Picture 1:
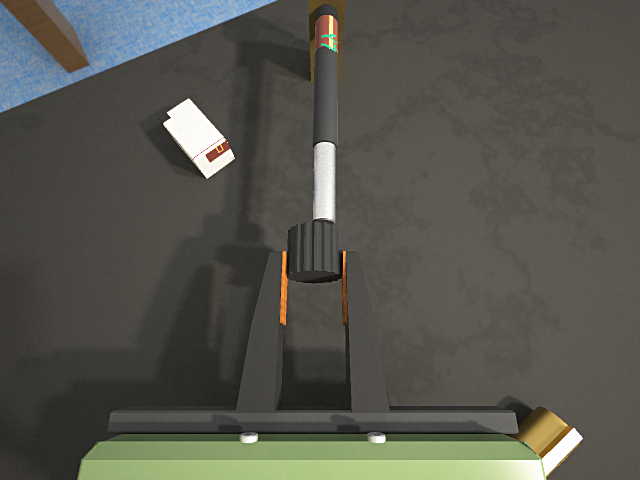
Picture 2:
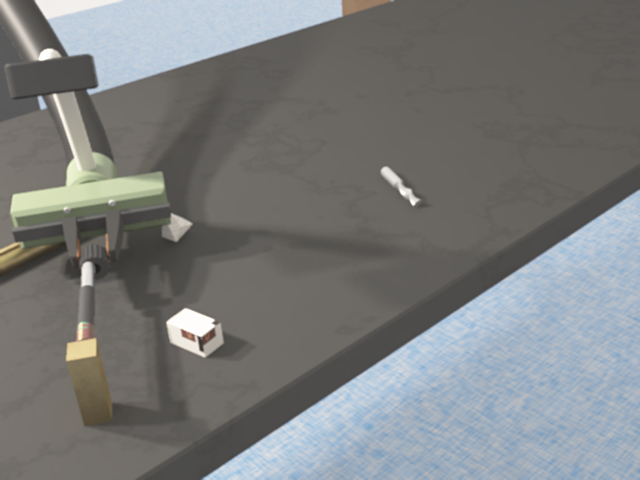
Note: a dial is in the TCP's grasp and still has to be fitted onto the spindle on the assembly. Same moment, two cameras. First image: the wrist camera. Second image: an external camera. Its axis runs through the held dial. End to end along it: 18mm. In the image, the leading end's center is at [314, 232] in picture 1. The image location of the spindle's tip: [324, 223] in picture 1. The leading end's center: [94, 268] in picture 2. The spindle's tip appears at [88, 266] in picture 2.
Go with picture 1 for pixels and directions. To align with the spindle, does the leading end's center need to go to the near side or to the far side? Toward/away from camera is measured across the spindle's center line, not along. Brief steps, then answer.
Picture 1: leading end at [314, 232], spindle at [324, 223]
Picture 2: leading end at [94, 268], spindle at [88, 266]
Let g be the gap along the axis, d the offset away from picture 1's camera, and s the offset to the right in picture 1
s ≈ -3.4 mm
In picture 1 it looks 3.4 mm out along the axis: 0.94 g + 0.34 d + 0.01 s = 3.4
In picture 2 it looks -1.2 mm out along the axis: 0.5 g - 0.84 d - 0.21 s = -1.2
Solving: g = 2.3 mm, d = 3.7 mm
Final answer: Near side

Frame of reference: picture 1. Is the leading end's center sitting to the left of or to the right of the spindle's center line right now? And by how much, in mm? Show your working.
Leading end at [314, 232], spindle at [324, 223]
Gap along the axis ≈ 2.4 mm
Pushed straight on, it lands at [314, 226]
Its miss has a component of 9.1 px left
Scale that way ≈ 2.65 px/mm
Offset = 9.1 / 2.65 = 3.4 mm
Final answer: 3.4 mm left

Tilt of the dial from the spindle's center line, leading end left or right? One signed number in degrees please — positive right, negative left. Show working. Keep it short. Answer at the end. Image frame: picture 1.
Leading end at [314, 232]
10 mm back along its center line: [314, 257]
If it were straight, that would be at [314, 257]
The difference has a component of 0.4 px right
At about 2.7 px/mm, that's 0.4 / 2.7 = 0.1 mm
Its rear end leans asin(0.1 / 10) = 1° that way, so its leading end points left
Final answer: -1
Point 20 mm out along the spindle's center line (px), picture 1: [323, 276]
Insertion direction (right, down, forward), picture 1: [0.02, -0.96, 0.29]
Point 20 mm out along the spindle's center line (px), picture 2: [89, 253]
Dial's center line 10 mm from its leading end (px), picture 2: [94, 261]
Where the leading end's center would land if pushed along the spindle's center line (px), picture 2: [94, 270]
